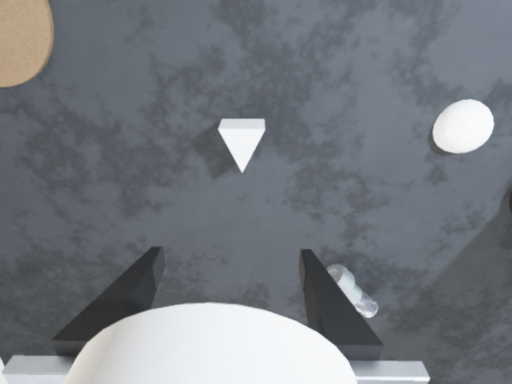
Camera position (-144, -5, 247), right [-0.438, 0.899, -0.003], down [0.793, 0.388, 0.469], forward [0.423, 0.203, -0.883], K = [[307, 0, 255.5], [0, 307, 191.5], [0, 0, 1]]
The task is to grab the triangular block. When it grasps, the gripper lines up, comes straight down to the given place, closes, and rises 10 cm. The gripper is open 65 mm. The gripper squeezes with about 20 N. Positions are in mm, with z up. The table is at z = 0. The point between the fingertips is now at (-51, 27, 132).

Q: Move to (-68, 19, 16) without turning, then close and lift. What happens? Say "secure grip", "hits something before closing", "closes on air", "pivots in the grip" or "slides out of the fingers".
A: secure grip
